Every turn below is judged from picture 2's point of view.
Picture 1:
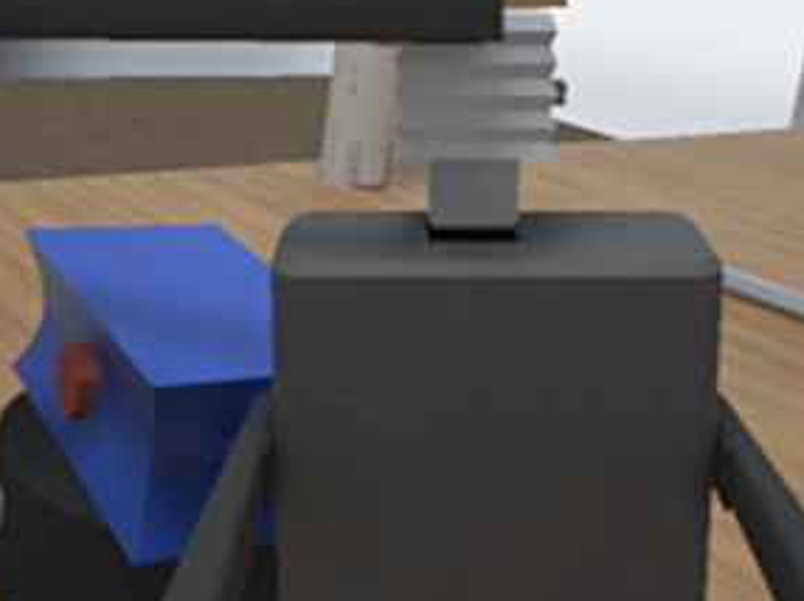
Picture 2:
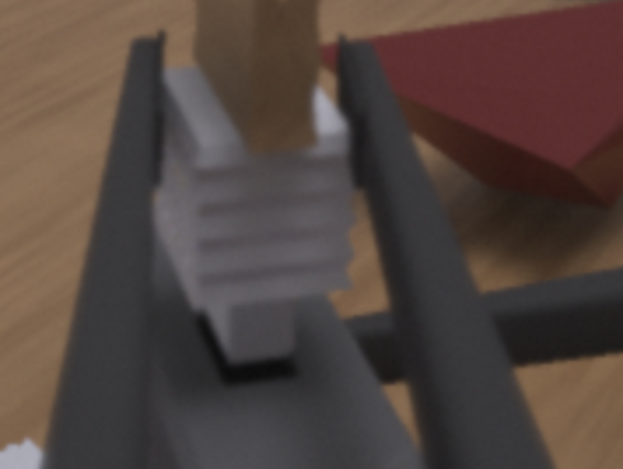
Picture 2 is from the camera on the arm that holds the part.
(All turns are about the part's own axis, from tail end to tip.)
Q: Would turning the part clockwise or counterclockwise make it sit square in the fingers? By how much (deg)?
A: 14° clockwise
